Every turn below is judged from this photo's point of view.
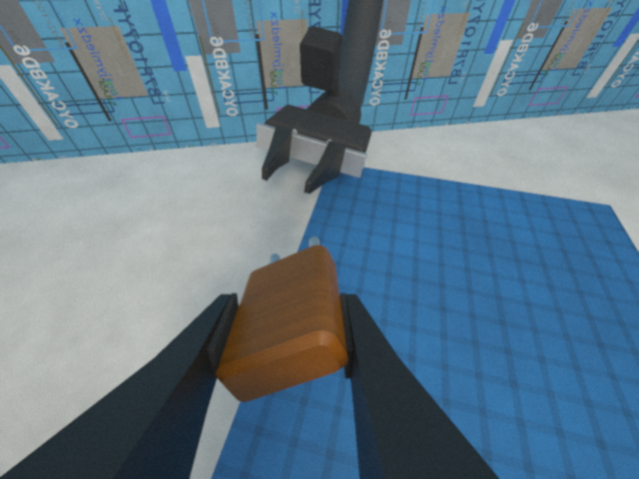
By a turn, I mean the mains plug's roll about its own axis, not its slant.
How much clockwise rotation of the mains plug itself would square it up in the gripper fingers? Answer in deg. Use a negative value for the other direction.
25

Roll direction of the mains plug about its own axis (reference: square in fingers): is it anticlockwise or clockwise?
Anticlockwise
